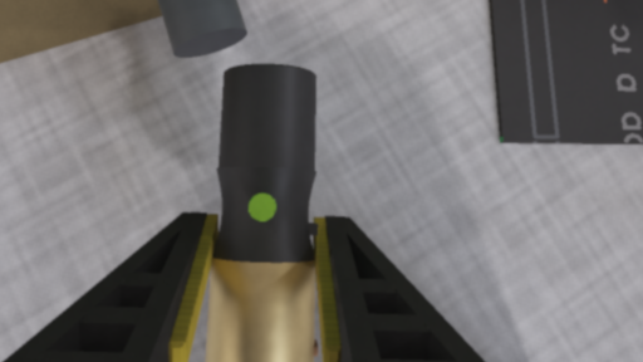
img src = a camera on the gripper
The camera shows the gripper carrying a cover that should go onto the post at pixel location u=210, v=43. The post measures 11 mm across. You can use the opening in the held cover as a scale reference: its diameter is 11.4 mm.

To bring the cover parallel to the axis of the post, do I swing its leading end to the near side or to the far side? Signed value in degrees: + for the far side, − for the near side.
-1
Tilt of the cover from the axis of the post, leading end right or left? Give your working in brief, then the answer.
Leading end at (270, 73)
30 mm back along its center line: (263, 261)
If it were straight, that would be at (328, 250)
The difference has a component of 65.1 px left
At about 6.38 px/mm, that's 65.1 / 6.38 = 10.2 mm
Its back end leans asin(10.2 / 30) = 20° that way, so its leading end points right
Answer: right
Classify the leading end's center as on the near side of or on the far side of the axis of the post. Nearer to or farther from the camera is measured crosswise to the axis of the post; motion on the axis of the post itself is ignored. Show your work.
Leading end at (270, 73), post at (210, 43)
Gap along the axis ≈ 3.8 mm
Pushed straight on, it lands at (263, 52)
Its miss has a component of 24.4 px to the far side
Scale that way ≈ 1.6 px/mm
Offset = 24.4 / 1.6 = 15.2 mm
Answer: far side
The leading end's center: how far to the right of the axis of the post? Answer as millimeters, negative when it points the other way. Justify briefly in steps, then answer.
Leading end at (270, 73), post at (210, 43)
Gap along the axis ≈ 3.8 mm
Pushed straight on, it lands at (263, 52)
Its miss has a component of 46.6 px right
Scale that way ≈ 6.41 px/mm
Offset = 46.6 / 6.41 = 7.3 mm
Answer: 7.3
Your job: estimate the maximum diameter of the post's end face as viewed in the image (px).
77
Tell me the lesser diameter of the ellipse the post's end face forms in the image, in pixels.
21
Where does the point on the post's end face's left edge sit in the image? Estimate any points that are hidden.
(174, 55)
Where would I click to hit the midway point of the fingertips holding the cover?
(265, 225)
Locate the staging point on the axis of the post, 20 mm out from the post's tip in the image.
(253, 178)
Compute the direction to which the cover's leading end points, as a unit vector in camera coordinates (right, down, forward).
[0.03, -0.97, 0.23]
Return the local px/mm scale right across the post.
7.0
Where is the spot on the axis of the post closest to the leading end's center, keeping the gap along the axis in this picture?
(218, 68)
